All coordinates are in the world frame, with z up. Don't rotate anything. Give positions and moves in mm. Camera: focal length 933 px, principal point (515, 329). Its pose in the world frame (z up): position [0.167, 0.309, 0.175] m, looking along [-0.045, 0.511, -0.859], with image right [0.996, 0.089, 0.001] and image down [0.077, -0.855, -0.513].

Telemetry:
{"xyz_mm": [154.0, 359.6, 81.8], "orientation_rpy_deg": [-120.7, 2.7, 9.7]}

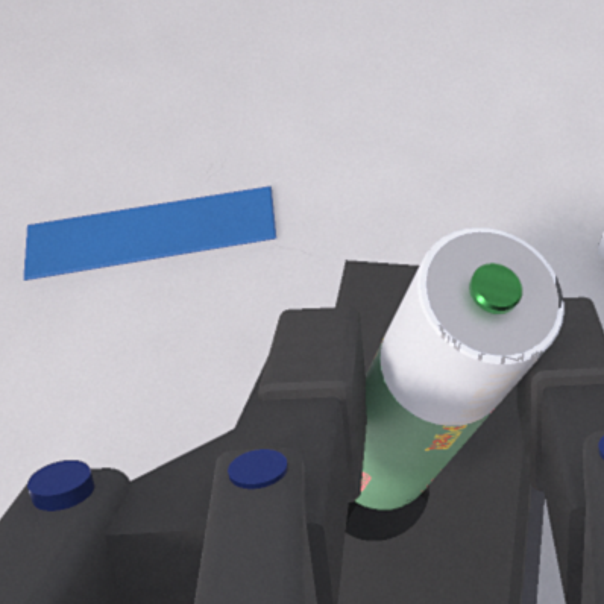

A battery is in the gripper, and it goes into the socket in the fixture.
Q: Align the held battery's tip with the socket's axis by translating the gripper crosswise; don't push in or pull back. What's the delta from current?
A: [-1.9, -0.6, 0.0]

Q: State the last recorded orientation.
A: [-120.7, 2.7, 9.7]
